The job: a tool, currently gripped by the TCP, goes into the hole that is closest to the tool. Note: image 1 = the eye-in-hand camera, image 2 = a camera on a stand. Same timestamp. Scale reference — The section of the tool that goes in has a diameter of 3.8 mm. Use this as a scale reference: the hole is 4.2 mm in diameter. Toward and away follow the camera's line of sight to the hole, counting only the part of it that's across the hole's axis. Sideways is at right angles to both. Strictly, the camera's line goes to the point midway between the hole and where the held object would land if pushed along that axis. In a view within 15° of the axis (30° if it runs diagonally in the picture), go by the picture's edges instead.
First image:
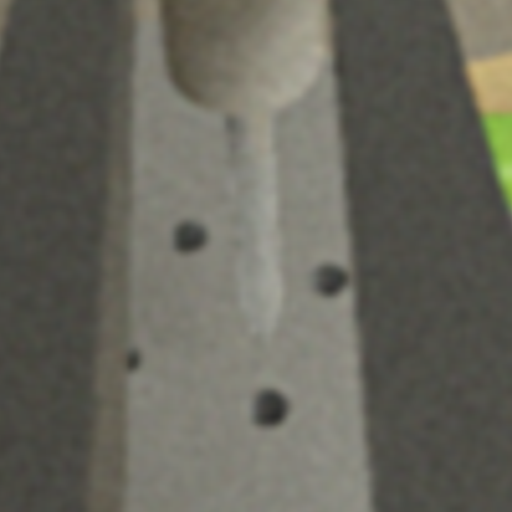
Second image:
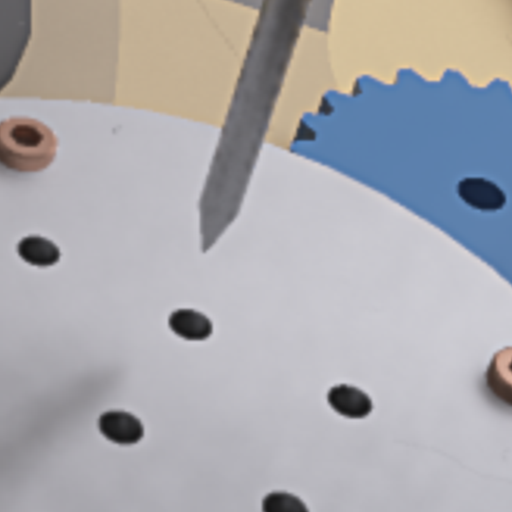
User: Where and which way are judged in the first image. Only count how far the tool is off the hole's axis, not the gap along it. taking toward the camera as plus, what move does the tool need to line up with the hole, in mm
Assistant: +0.9 mm
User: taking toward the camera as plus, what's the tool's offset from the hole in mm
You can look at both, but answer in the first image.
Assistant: -0.9 mm
